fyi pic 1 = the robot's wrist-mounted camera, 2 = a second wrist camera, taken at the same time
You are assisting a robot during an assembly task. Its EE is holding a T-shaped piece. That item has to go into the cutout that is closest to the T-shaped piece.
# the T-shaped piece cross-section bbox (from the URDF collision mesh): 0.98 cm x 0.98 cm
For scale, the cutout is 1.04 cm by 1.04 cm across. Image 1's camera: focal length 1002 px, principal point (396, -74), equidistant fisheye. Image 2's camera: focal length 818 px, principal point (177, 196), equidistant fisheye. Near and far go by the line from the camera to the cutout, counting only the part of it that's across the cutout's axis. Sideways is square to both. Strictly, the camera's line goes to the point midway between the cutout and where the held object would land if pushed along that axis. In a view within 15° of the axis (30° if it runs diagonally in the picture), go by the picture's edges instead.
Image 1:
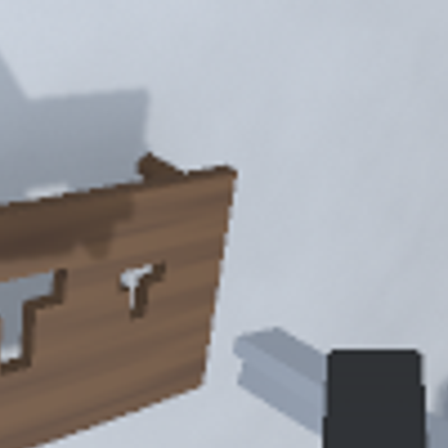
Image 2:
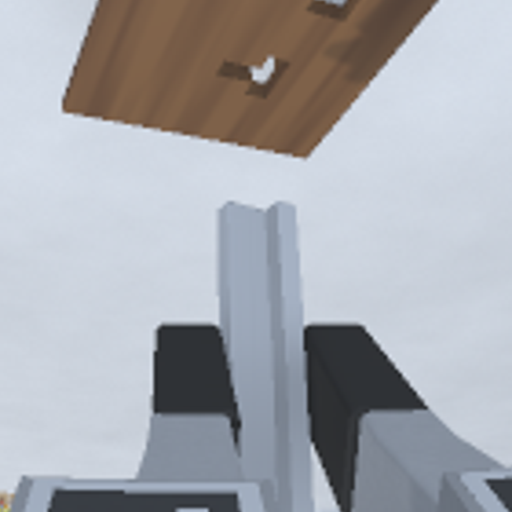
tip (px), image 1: (248, 355)
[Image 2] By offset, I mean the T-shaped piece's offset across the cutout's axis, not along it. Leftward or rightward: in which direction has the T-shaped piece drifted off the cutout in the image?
Leftward
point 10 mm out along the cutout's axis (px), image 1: (178, 319)
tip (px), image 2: (250, 210)
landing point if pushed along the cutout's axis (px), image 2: (243, 81)
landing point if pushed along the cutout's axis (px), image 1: (149, 291)
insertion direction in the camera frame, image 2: [0.00, -0.86, 0.51]
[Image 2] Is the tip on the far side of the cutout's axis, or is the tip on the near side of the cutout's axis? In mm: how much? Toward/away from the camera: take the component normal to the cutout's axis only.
1.9 mm to the far side
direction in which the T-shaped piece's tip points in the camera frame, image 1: [-0.79, -0.21, 0.57]
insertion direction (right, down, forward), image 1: [-0.79, -0.21, 0.57]
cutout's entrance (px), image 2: (249, 74)
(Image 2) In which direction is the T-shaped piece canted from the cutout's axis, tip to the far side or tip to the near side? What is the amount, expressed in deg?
0°
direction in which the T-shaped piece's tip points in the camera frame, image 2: [0.00, -0.86, 0.51]
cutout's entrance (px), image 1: (140, 293)
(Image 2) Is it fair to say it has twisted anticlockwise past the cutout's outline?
No
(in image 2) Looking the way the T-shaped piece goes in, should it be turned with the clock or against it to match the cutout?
Against it
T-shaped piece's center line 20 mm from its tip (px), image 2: (255, 335)
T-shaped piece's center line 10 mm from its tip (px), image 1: (294, 384)
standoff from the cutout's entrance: 24.4 mm
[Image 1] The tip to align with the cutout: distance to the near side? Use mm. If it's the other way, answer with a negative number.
1.8
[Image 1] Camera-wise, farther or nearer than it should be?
Farther
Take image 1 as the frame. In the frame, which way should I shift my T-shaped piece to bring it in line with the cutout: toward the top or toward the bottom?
bottom
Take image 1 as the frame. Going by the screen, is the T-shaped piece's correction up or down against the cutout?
The correction is down on the screen.
